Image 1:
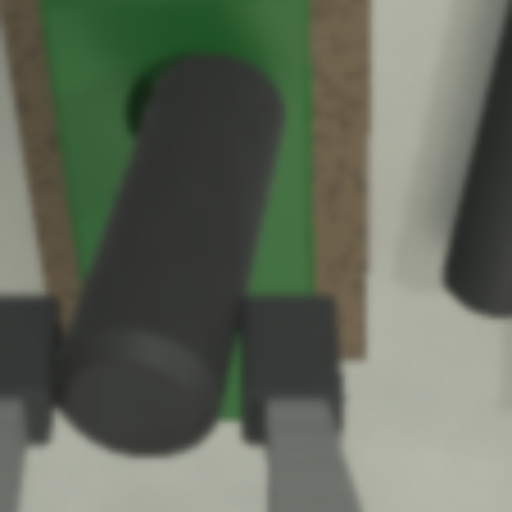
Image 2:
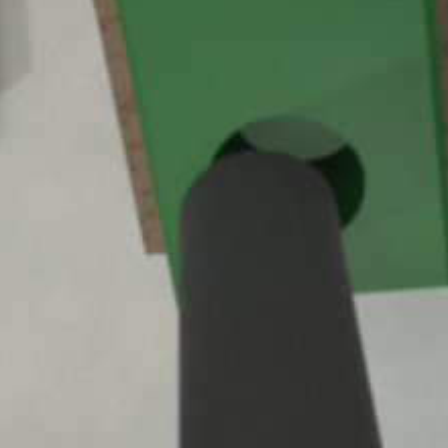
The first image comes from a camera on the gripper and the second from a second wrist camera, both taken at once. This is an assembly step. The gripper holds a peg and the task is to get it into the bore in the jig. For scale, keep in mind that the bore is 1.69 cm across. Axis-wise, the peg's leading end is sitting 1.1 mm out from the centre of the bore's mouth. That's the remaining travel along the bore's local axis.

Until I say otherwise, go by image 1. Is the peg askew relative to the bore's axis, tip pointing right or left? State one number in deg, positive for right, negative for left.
8.7
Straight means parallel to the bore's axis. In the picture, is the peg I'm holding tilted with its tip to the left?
No
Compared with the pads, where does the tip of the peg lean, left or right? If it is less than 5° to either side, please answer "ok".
Right
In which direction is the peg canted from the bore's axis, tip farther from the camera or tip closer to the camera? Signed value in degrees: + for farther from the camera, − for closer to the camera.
-0.2
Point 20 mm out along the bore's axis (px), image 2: [271, 306]
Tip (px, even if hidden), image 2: [256, 206]
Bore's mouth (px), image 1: [193, 114]
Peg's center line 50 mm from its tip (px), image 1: [142, 371]
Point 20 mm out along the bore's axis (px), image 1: [191, 207]
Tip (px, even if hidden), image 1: [220, 105]
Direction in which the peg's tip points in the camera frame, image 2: [-0.18, -0.40, 0.90]
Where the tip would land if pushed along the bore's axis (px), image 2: [257, 200]
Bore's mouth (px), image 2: [287, 183]
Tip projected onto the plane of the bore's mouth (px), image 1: [220, 100]
